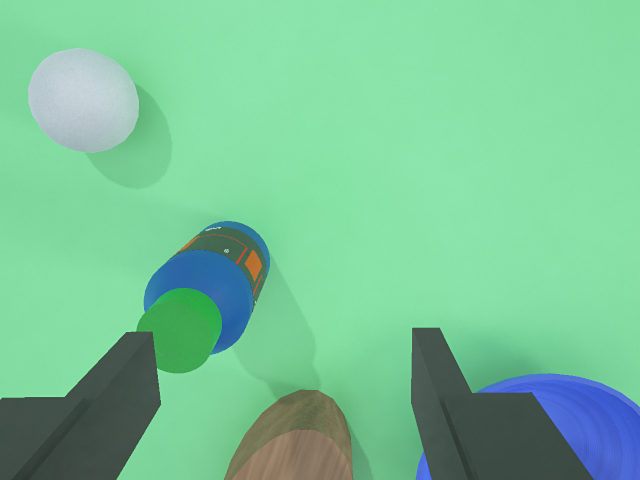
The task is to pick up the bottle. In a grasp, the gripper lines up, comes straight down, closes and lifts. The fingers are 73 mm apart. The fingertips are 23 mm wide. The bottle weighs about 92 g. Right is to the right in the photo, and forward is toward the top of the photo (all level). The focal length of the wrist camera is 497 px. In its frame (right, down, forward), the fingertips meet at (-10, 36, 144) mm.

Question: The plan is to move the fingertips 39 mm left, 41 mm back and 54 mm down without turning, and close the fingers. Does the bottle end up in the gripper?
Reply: No.
